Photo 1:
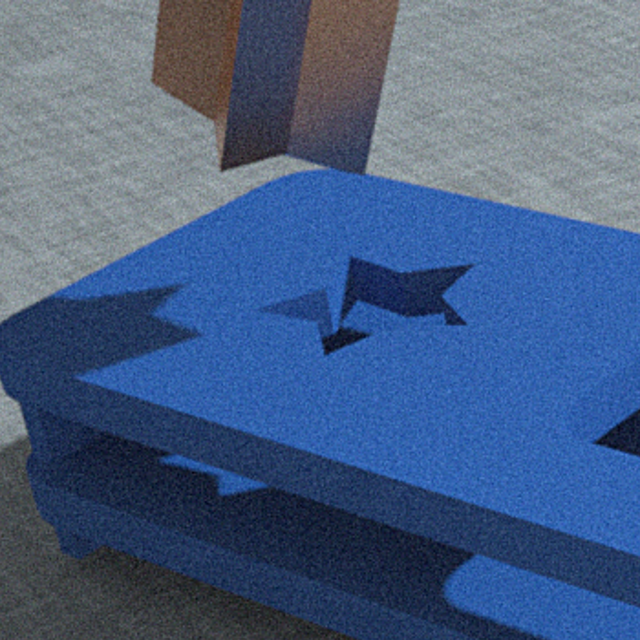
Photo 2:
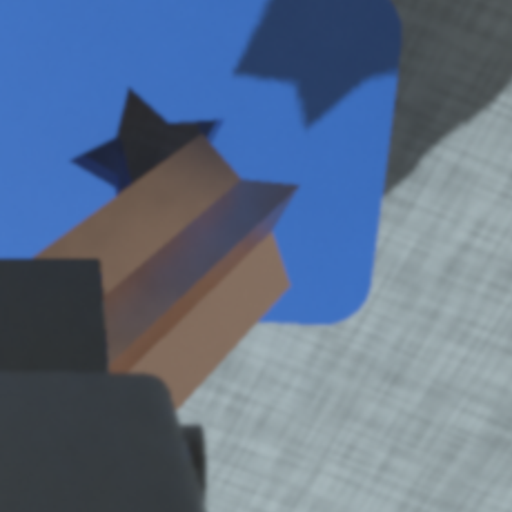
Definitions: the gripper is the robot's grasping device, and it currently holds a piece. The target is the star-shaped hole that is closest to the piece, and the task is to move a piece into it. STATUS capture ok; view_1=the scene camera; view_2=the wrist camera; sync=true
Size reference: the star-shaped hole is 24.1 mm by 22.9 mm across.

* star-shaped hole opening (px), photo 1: (375, 300)
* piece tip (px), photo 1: (272, 120)
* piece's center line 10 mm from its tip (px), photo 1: (285, 37)
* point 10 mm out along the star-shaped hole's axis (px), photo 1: (359, 211)
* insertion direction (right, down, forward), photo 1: [0.08, 0.81, 0.58]
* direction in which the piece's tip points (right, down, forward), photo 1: [-0.26, 0.63, 0.73]
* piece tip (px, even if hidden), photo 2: (227, 217)
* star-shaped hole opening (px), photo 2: (152, 163)
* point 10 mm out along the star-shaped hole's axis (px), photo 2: (150, 189)
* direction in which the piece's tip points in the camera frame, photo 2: [0.54, -0.37, 0.76]
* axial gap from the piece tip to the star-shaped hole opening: 17.8 mm
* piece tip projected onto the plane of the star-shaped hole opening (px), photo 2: (225, 169)
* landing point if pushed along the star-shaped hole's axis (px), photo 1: (302, 279)
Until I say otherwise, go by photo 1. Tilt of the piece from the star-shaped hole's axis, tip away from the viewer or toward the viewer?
away
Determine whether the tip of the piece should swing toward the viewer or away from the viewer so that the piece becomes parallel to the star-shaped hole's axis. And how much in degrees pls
toward, 18°
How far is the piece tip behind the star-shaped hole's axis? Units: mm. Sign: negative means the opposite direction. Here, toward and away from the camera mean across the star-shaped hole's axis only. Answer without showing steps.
8.1
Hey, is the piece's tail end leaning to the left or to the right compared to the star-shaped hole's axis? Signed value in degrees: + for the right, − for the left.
16
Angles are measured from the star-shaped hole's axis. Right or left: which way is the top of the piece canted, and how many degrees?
Right, 16 degrees
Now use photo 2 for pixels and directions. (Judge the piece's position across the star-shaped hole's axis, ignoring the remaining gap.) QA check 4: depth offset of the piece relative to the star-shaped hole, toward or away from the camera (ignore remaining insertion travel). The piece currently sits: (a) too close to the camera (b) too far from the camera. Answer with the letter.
b
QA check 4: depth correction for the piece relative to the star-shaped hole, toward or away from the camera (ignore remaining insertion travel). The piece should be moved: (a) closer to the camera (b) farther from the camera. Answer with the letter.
a
